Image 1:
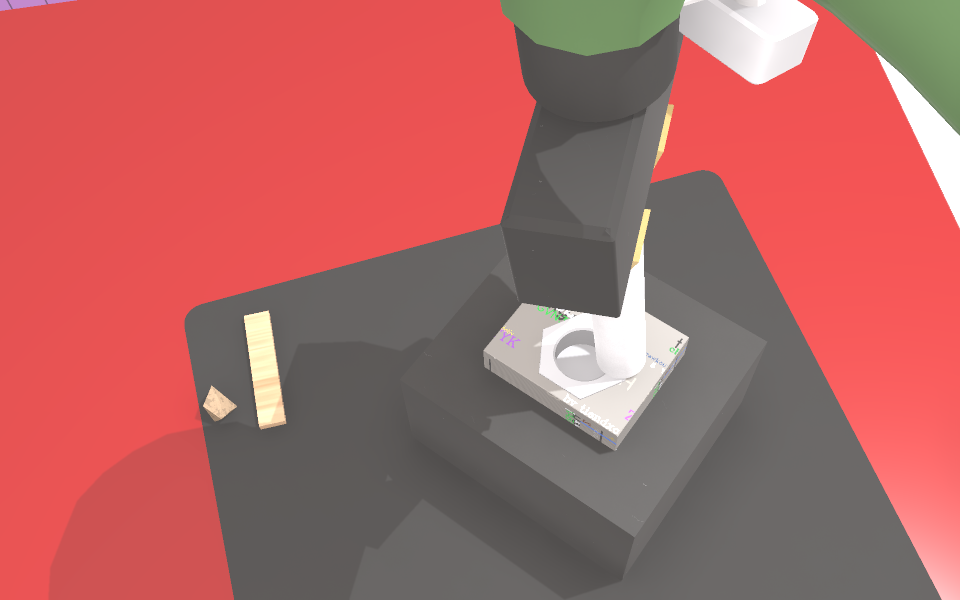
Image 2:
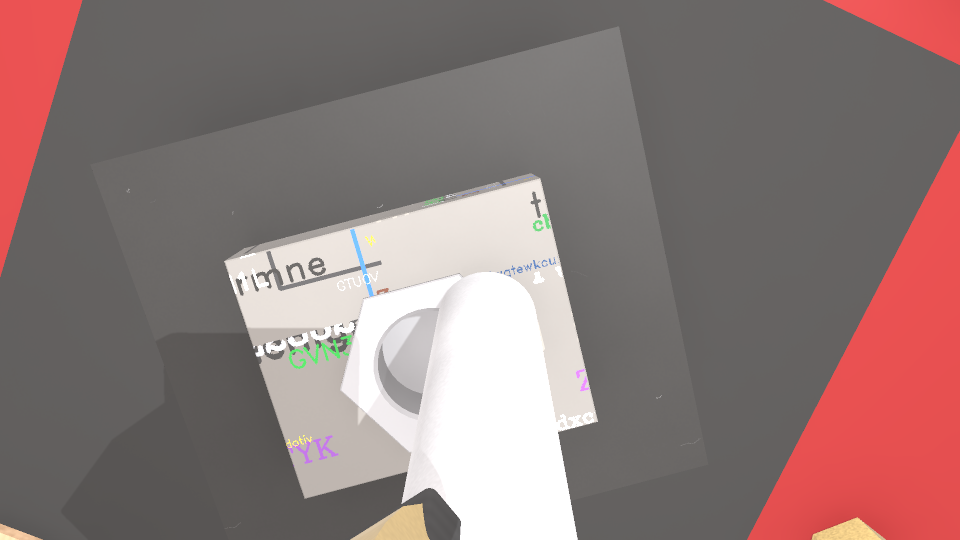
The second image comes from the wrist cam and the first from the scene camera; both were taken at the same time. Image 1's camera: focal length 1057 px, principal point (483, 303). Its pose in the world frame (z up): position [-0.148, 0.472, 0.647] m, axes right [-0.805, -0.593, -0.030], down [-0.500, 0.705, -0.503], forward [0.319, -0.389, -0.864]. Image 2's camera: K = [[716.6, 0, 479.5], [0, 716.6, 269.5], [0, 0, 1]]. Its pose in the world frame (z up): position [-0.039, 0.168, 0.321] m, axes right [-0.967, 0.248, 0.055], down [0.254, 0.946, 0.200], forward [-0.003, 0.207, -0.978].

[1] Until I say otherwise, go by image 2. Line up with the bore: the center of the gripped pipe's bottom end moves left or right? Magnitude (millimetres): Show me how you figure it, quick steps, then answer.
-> Tip at (487, 318), bore at (433, 365)
Gap along the axis ≈ 1.7 mm
Pushed straight in, it lands at (486, 317)
Its miss has a component of 57.5 px right
Scale that way ≈ 3.58 px/mm
Offset = 57.5 / 3.58 = 16.1 mm
Answer: left, 16.1 mm

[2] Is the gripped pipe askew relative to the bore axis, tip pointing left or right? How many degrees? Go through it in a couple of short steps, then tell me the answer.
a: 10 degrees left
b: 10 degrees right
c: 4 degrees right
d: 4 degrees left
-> Tip at (487, 318)
50 mm back along its center line: (486, 403)
If it were straight, that would be at (502, 382)
The difference has a component of 17.7 px left
At about 4.8 px/mm, that's 17.7 / 4.8 = 3.7 mm
Its rear end leans asin(3.7 / 50) = 4° that way, so its tip points right
Answer: c

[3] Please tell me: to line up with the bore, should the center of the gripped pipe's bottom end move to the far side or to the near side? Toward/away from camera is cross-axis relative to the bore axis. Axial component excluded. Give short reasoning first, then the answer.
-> Image 2: tip at (487, 318), bore at (433, 365)
Image 1: tip at (621, 356), bore at (583, 354)
Let g be the gap along the axis, d the offset away from image 2's camera, and s the offset to the right in image 2
s ≈ 16.0 mm
In image 2 it looks -13.2 mm out along the axis: 0.33 g + 0.94 d - 0.11 s = -13.2
In image 1 it looks 1.0 mm out along the axis: 0.46 g - 0.7 d - 0.54 s = 1.0
Solving: g = 1.6 mm, d = -12.7 mm
Answer: far side

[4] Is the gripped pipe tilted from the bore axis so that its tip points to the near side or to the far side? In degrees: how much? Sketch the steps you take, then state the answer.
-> Tip at (487, 318)
50 mm back along its center line: (486, 403)
If it were straight, that would be at (502, 382)
The difference has a component of 19.3 px to the far side
At about 4.53 px/mm, that's 19.3 / 4.53 = 4.3 mm
Its rear end leans asin(4.3 / 50) = 5° that way, so its tip points to the near side
Answer: near side, 5 degrees

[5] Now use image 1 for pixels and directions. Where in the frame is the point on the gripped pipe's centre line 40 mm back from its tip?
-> (618, 321)

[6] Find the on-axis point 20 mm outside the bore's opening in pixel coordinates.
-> (585, 336)

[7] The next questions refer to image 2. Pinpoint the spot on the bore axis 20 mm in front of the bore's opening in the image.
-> (433, 392)

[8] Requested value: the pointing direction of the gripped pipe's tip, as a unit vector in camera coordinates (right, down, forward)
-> [0.01, -0.29, 0.96]

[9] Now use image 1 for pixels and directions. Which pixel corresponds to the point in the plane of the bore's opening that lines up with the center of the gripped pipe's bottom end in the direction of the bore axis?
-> (620, 357)
